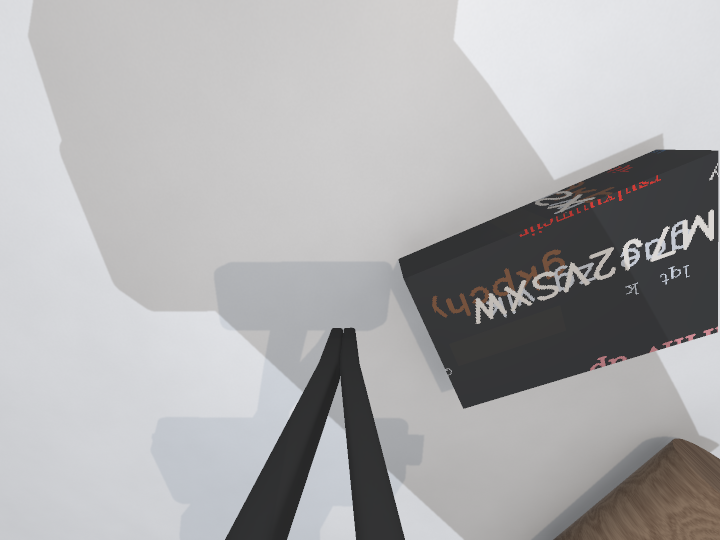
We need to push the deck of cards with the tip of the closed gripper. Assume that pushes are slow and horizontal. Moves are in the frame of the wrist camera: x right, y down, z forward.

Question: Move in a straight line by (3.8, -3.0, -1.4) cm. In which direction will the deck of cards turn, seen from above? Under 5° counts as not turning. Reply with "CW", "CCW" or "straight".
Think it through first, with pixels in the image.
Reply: The push goes from (343, 338) to (459, 255).
In the image, it goes mostly right.
The center of mass is at (549, 293). Projected to the push's height, it's at (557, 300).
The push's line passes above the center of mass.
Pushing right, above the center of mass, turns it clockwise.
Answer: CW
